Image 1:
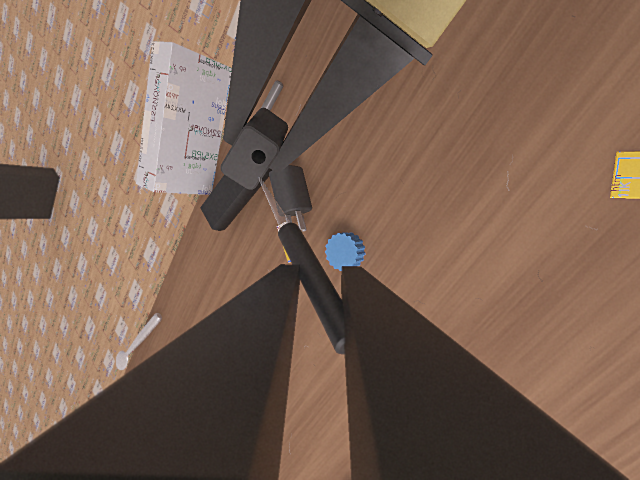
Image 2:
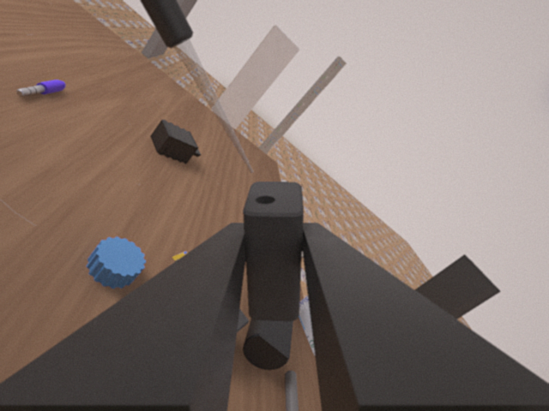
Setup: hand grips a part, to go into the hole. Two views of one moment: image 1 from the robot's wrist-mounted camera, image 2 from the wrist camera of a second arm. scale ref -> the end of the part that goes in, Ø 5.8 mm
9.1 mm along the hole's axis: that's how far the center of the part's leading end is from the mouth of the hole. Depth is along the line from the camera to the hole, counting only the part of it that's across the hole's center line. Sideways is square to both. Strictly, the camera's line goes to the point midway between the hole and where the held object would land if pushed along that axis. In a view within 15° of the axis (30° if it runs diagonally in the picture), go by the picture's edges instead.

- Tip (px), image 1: [259, 177]
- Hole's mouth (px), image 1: [258, 156]
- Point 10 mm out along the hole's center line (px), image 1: [255, 162]
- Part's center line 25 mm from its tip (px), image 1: [272, 201]
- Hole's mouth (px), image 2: [265, 199]
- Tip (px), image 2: [252, 172]
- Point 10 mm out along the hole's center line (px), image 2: [264, 175]
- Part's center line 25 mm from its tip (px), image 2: [220, 114]
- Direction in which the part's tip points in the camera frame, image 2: [0.41, 0.78, 0.48]
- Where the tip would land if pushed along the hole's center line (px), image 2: [252, 193]
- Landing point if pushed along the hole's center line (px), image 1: [261, 171]
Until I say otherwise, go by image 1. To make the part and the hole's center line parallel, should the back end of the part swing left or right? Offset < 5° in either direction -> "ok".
Left
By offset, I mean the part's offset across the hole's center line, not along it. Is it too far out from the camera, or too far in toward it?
Too far out from the camera, 6.6 mm.
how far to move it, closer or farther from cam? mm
closer, 6.6 mm
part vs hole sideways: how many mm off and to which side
5.0 mm, right
